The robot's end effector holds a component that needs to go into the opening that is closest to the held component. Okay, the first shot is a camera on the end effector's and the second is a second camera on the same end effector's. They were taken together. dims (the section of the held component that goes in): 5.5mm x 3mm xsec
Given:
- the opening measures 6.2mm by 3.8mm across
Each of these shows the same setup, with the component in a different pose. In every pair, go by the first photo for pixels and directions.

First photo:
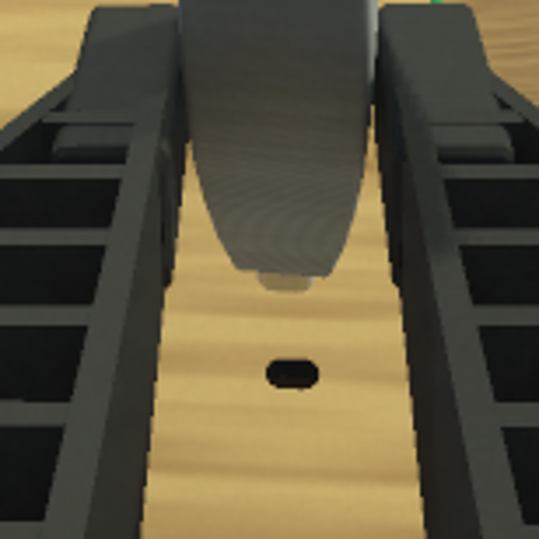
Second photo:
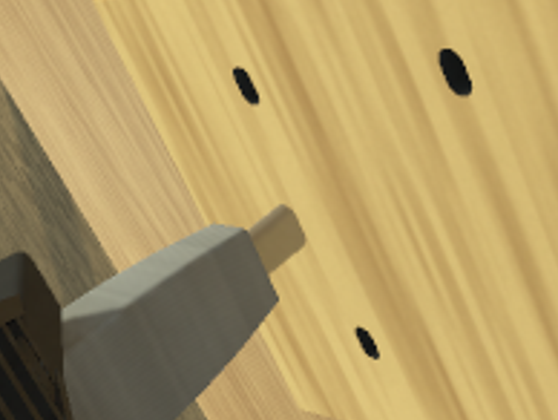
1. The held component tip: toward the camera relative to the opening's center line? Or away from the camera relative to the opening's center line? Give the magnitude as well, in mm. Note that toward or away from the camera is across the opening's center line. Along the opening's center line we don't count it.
Toward, 3.2 mm
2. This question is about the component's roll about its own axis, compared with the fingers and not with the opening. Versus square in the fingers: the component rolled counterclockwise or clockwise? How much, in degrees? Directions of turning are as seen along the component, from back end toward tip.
Clockwise, 6 degrees
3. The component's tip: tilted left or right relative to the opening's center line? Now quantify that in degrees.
0 degrees
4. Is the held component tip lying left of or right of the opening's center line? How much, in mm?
Left, 0.7 mm

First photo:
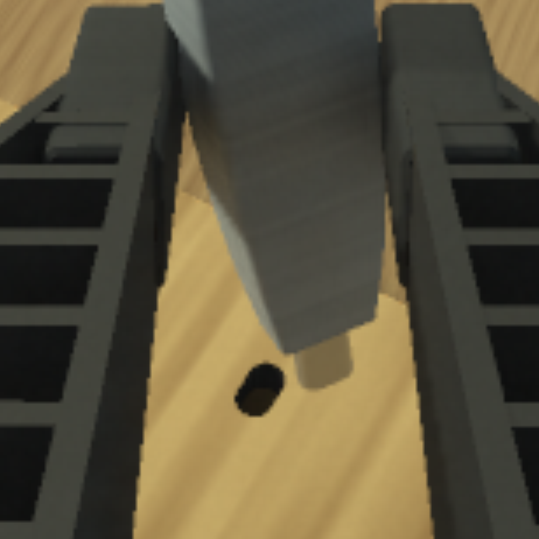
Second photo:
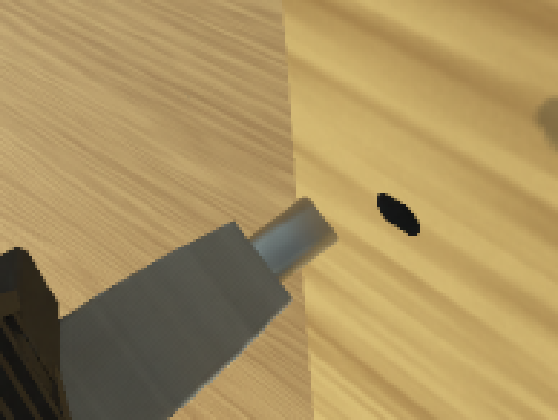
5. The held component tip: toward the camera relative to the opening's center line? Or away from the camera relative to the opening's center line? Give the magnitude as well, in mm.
Toward, 2.8 mm
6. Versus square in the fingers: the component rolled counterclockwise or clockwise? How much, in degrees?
Counterclockwise, 25 degrees
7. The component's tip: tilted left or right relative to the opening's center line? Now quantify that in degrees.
Right, 13 degrees
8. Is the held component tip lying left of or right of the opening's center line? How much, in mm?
Right, 6.0 mm

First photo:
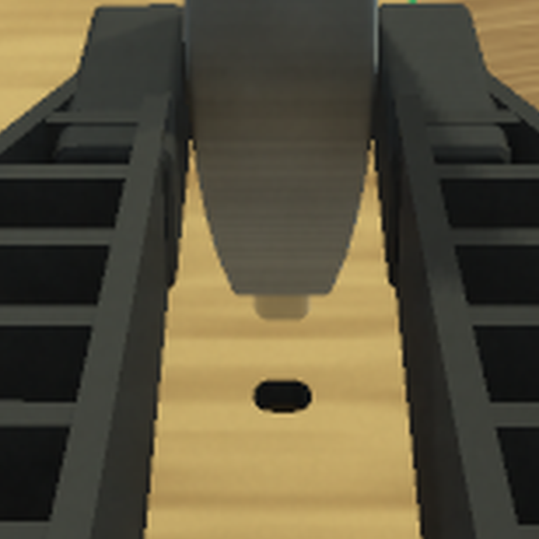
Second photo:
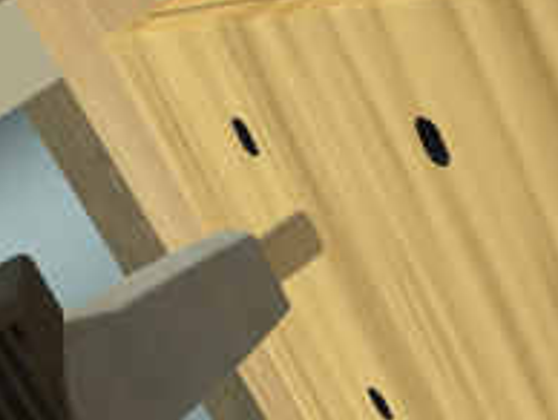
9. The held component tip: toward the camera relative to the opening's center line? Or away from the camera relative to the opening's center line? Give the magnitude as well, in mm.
0.0 mm
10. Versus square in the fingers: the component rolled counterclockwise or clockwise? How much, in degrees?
0 degrees
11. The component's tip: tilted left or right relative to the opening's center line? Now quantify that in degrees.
0 degrees
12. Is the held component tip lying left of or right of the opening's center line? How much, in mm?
0.0 mm

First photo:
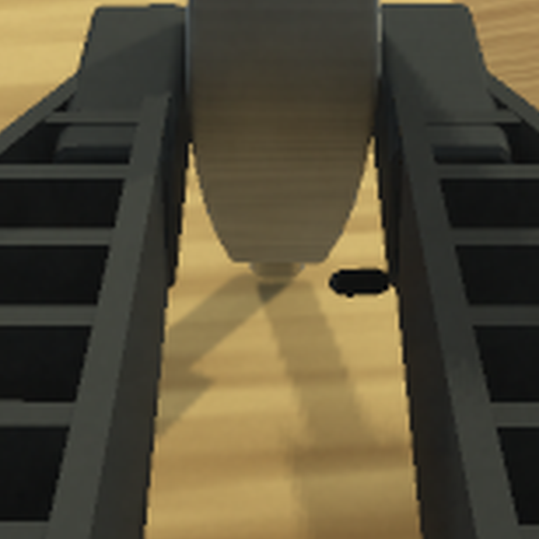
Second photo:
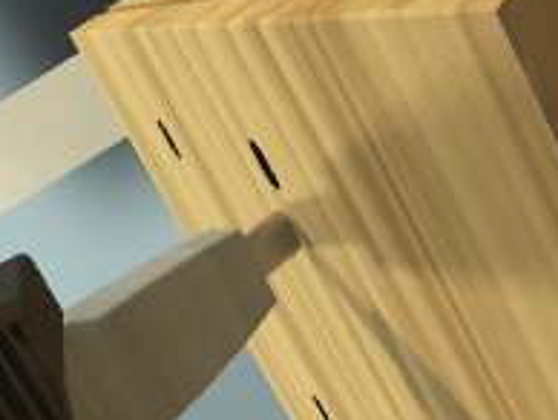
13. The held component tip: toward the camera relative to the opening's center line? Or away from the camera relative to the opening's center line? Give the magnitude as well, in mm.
Away, 1.7 mm
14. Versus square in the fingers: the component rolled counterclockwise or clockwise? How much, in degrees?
0 degrees
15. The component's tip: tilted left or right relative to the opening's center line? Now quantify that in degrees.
Left, 2 degrees
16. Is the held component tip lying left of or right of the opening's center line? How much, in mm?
Left, 8.2 mm

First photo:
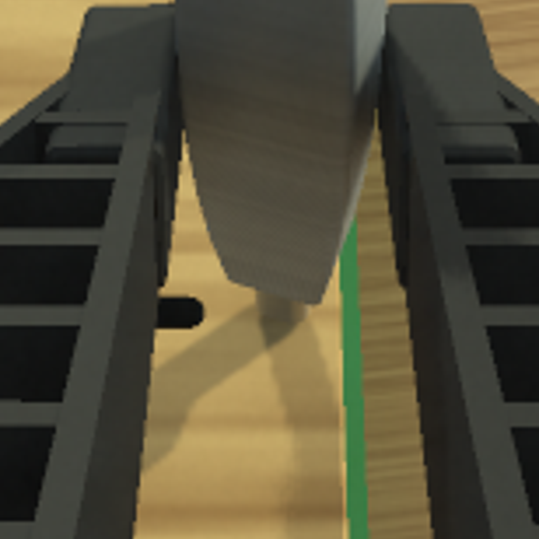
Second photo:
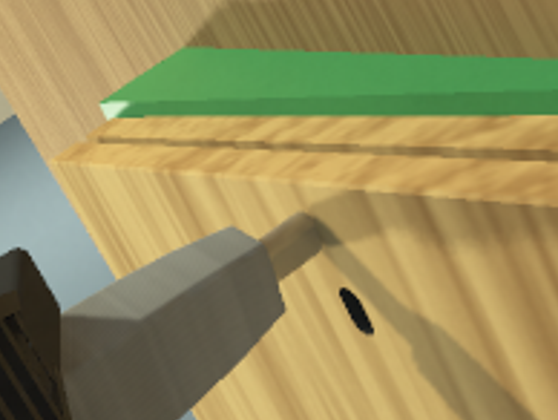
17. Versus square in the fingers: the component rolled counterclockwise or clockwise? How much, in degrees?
Clockwise, 19 degrees
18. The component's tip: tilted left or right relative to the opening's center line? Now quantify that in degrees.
0 degrees
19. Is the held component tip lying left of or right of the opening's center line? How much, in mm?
Right, 10.6 mm

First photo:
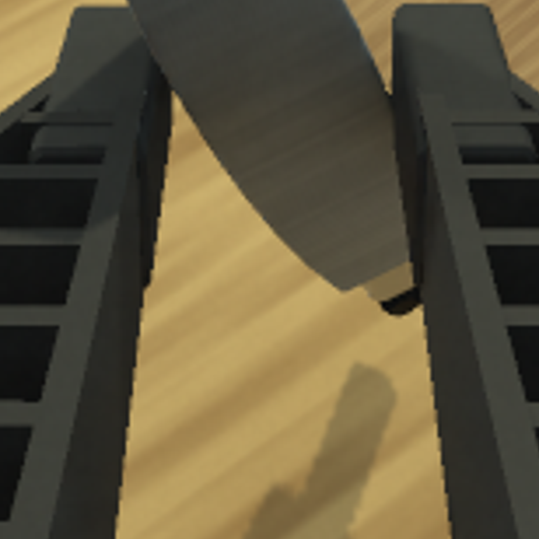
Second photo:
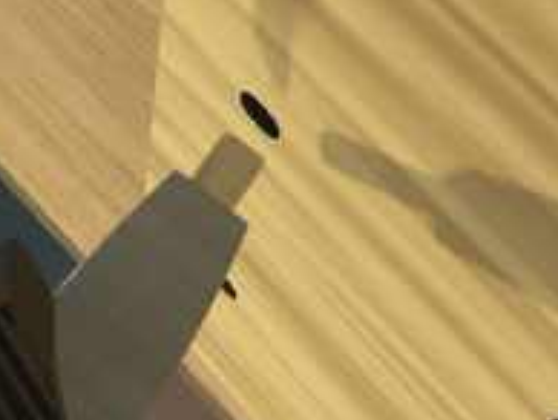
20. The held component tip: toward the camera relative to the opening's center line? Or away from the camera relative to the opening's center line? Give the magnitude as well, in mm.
Toward, 1.5 mm
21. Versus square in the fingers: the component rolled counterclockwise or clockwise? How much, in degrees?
Counterclockwise, 20 degrees
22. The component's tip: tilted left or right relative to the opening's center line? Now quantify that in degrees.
Right, 18 degrees
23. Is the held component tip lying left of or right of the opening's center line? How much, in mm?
Left, 1.4 mm
